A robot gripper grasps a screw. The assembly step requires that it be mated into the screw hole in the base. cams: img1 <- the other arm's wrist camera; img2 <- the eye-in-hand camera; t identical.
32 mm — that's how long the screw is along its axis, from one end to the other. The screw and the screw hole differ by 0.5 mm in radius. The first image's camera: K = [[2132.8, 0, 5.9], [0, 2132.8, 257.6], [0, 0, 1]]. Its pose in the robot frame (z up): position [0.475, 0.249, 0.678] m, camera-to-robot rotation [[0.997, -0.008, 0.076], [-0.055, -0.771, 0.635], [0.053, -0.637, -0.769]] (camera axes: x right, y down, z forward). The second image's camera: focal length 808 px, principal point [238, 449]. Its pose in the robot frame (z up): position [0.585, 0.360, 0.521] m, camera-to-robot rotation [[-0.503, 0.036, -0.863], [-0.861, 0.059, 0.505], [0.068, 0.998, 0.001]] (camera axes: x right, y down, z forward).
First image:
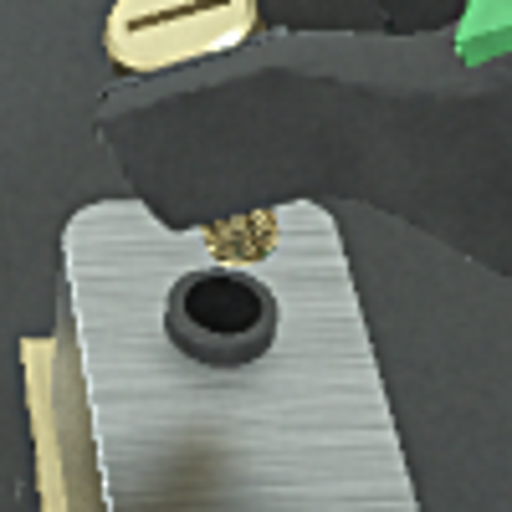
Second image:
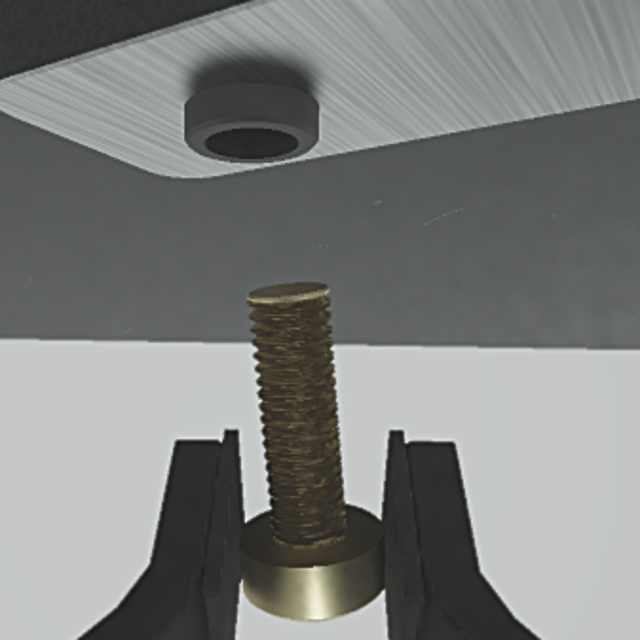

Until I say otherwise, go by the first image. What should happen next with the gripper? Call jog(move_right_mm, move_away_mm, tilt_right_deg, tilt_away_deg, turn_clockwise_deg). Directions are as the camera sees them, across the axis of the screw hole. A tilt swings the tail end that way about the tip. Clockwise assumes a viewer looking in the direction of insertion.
jog(-1.1, 3.8, 19, 2, 0)
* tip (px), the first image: [244, 242]
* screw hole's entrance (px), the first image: [223, 305]
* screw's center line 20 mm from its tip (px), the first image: [203, 102]
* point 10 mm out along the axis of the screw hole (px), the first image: [234, 242]
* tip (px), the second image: [287, 289]
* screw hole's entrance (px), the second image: [251, 144]
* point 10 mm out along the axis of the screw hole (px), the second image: [251, 251]
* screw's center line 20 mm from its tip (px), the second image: [305, 486]
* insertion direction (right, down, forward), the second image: [0.00, -1.00, -0.05]
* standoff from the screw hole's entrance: 14 mm
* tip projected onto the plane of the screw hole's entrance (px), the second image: [288, 137]
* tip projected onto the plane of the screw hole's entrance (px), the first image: [228, 331]
